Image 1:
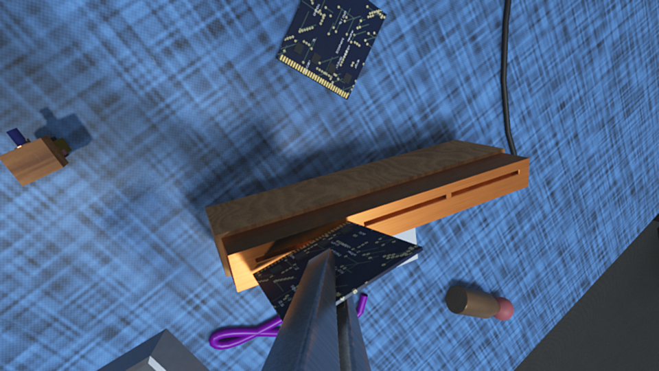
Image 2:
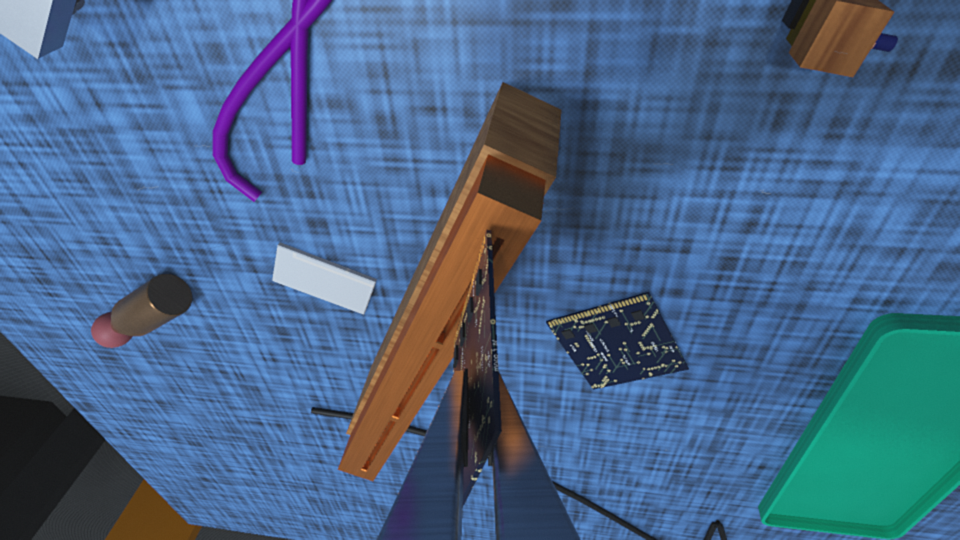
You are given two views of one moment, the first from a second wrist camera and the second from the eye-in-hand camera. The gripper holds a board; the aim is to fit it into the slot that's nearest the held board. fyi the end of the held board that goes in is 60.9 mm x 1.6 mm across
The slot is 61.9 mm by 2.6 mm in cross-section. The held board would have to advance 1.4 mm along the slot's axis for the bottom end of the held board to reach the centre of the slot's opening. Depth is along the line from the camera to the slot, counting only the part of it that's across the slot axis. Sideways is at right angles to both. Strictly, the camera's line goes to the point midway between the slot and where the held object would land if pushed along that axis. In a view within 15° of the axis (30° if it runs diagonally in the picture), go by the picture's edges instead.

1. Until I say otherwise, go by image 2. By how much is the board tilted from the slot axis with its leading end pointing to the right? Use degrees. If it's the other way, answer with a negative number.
-10

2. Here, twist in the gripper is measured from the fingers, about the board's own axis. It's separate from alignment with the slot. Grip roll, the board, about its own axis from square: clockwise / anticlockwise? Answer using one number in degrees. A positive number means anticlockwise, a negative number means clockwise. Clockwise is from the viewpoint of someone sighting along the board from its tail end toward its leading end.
-13

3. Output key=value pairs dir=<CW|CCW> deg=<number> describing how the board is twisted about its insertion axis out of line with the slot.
dir=CCW deg=10

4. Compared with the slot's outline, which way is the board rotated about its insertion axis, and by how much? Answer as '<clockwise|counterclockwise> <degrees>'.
counterclockwise 10

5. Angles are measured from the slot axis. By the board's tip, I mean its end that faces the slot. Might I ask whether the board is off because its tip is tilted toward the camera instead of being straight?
Yes

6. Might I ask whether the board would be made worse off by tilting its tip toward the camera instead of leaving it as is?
Yes

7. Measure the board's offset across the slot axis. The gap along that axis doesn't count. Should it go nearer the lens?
No

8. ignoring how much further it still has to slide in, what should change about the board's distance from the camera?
make it farther
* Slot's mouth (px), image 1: (310, 243)
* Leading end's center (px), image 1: (303, 247)
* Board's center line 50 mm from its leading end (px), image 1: (340, 273)
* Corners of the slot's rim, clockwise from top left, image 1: (256, 259), (357, 224), (358, 228), (257, 263)
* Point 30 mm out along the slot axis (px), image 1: (332, 266)
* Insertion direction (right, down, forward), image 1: [-0.41, -0.24, 0.88]
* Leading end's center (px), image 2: (470, 291)
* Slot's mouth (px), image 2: (467, 296)
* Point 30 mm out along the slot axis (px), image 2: (451, 361)
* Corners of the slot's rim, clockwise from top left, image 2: (497, 238), (504, 241), (442, 344), (436, 341)
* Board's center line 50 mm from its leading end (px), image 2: (471, 418)
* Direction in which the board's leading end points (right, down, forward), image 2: [-0.02, -0.73, 0.69]
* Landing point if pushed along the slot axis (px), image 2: (471, 288)
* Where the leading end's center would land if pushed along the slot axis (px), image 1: (302, 246)

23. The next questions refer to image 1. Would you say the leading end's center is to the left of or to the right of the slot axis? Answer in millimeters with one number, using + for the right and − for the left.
-4.4
